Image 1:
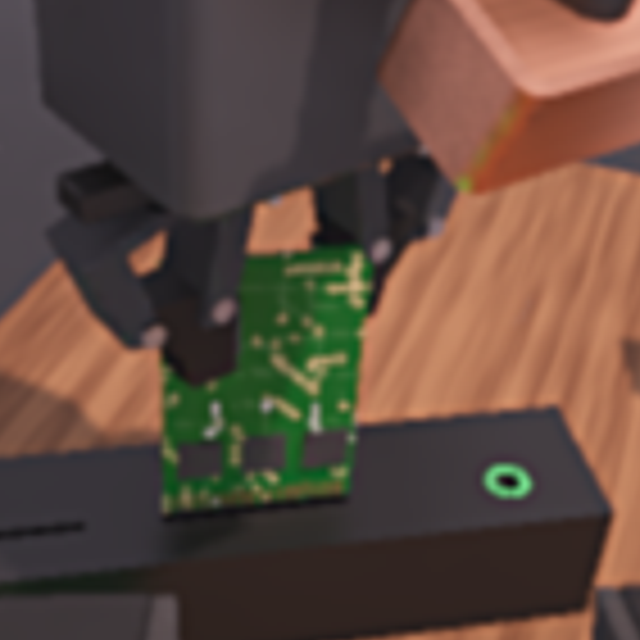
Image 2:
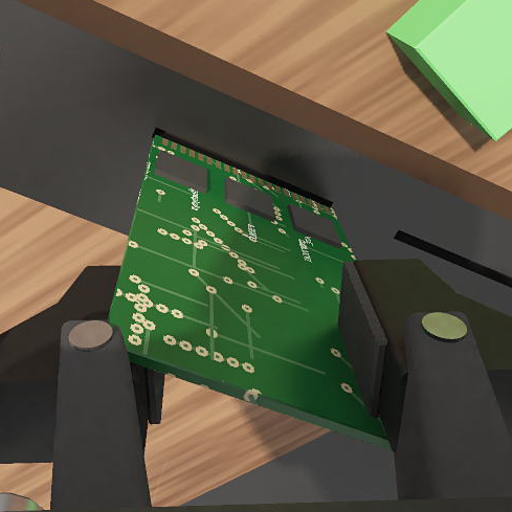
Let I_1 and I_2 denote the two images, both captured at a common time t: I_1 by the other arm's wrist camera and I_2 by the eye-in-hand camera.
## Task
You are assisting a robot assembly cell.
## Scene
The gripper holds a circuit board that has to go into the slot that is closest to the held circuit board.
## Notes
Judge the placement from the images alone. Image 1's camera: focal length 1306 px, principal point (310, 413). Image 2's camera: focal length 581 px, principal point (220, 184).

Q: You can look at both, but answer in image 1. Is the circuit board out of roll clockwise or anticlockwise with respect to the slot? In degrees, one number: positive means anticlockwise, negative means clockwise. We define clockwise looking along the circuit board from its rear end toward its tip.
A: 0
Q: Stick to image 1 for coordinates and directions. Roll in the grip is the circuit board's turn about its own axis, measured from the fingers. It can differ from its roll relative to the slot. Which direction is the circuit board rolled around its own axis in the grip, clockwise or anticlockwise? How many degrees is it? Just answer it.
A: Clockwise, 25°
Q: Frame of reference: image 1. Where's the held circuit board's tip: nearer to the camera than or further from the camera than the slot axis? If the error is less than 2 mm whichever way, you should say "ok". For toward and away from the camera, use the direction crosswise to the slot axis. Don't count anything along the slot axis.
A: ok
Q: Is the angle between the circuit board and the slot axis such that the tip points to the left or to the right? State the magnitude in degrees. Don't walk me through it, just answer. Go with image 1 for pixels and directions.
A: 0°
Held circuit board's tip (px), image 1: (256, 499)
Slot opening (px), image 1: (256, 507)
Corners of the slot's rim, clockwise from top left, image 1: (161, 514), (347, 494), (349, 501), (162, 521)
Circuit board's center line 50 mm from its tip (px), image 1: (264, 321)
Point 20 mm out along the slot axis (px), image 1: (259, 442)
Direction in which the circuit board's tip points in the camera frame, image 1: [-0.06, 0.76, 0.65]
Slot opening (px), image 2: (245, 170)
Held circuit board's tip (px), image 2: (245, 175)
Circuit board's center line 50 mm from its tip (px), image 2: (268, 318)
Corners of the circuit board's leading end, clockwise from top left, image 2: (156, 134), (332, 208), (328, 214), (153, 141)
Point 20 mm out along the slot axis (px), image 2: (251, 211)
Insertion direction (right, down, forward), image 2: [-0.02, -0.40, 0.92]
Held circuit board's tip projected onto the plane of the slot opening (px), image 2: (244, 171)
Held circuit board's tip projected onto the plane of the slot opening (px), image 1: (256, 507)
